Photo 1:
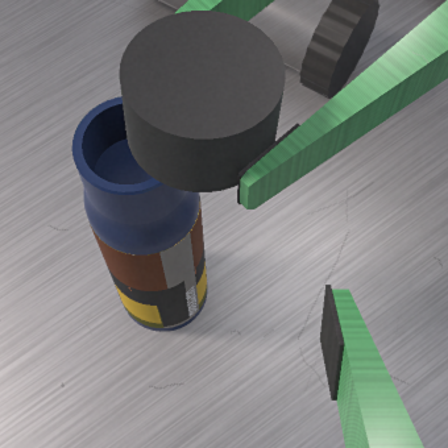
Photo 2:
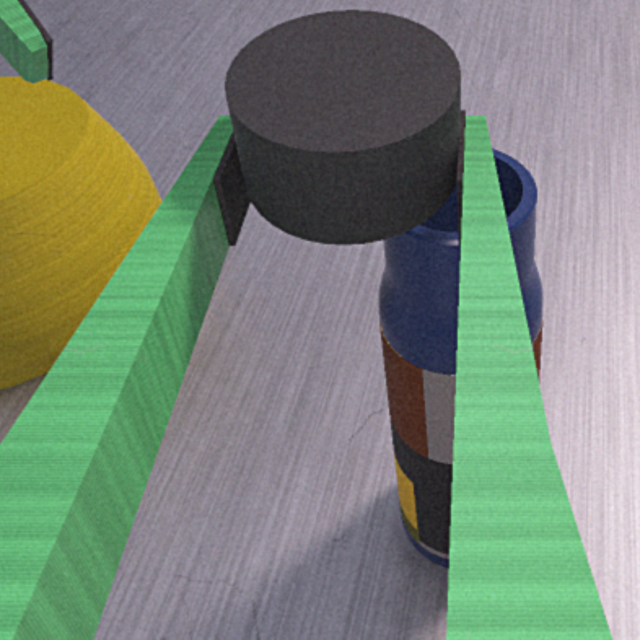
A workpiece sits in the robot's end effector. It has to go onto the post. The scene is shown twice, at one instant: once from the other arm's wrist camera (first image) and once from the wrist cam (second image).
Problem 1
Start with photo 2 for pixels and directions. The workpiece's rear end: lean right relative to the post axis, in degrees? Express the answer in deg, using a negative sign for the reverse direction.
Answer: +1
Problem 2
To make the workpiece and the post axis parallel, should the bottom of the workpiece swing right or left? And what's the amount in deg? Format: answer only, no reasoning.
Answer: 1° right
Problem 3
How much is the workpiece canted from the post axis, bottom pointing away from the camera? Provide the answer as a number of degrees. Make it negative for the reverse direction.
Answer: +6
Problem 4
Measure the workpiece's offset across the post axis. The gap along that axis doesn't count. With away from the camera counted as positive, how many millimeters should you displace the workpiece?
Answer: 7.3 mm
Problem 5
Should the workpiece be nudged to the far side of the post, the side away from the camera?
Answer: Yes
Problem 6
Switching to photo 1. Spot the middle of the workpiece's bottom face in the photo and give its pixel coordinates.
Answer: (201, 130)
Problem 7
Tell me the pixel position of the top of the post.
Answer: (128, 142)
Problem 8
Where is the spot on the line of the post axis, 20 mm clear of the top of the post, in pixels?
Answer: (115, 87)
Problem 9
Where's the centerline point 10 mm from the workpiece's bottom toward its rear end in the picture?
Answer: (202, 97)
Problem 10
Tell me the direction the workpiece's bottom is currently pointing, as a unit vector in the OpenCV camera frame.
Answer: [-0.03, 0.41, 0.91]
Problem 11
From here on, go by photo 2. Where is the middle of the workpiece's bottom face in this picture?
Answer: (353, 166)
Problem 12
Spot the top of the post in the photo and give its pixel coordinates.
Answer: (458, 188)
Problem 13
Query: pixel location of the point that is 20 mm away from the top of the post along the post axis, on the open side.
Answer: (455, 83)
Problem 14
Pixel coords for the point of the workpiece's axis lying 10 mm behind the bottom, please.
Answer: (348, 113)
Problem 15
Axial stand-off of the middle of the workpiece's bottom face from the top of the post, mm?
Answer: 11.4 mm
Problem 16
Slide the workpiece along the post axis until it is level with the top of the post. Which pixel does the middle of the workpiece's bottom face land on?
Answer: (360, 225)
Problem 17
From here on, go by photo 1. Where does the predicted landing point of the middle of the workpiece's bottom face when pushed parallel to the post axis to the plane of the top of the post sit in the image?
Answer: (203, 160)
